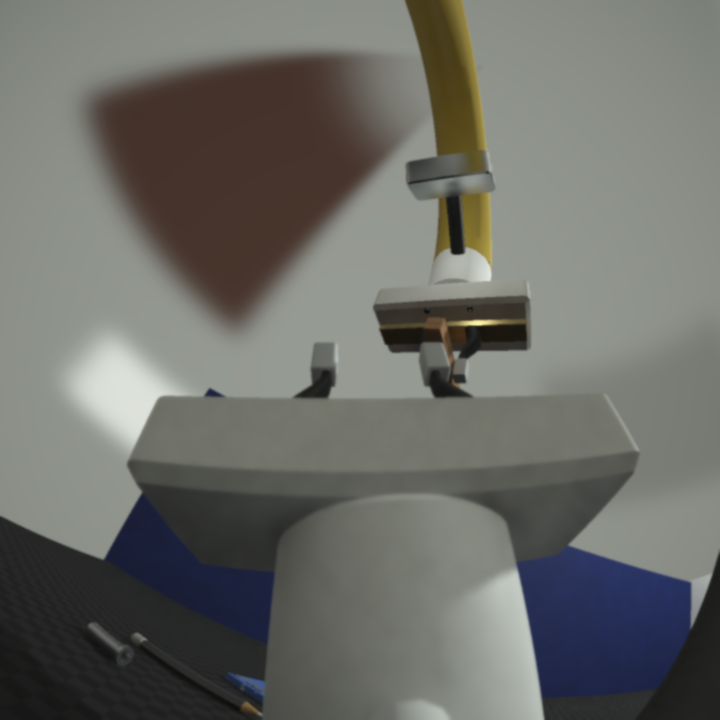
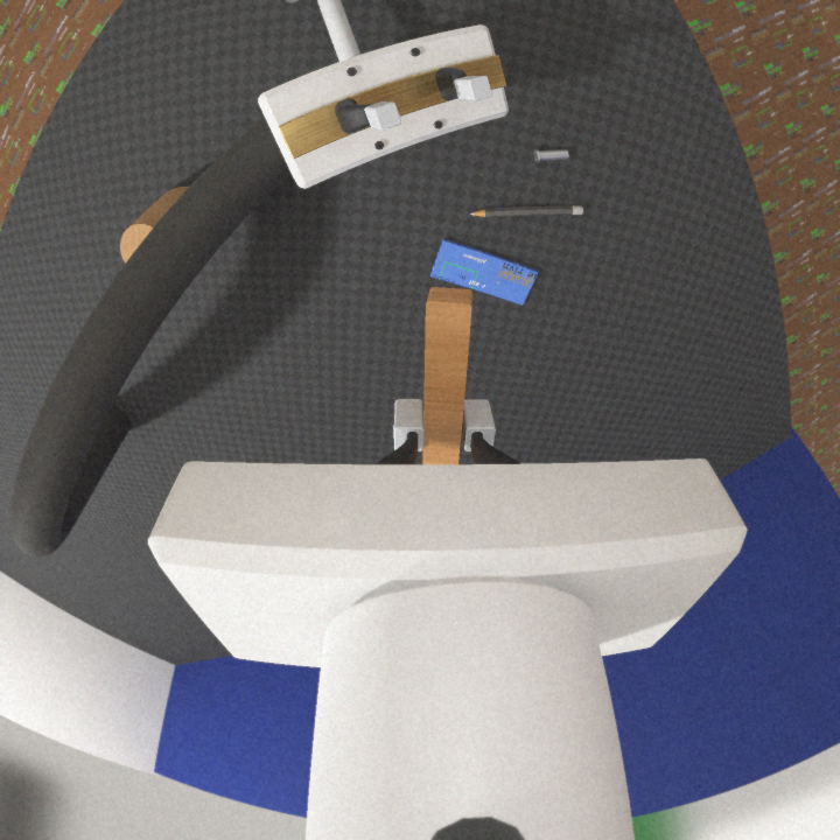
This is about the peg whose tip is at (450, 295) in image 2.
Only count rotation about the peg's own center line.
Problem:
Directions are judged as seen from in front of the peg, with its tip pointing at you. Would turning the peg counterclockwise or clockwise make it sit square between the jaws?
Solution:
Counterclockwise

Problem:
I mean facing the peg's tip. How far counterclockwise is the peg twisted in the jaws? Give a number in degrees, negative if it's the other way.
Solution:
-8

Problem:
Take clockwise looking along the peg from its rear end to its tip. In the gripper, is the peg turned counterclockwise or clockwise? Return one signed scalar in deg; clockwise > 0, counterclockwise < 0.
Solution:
-8

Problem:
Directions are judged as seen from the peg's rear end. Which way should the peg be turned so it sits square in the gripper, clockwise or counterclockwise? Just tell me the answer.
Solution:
Clockwise
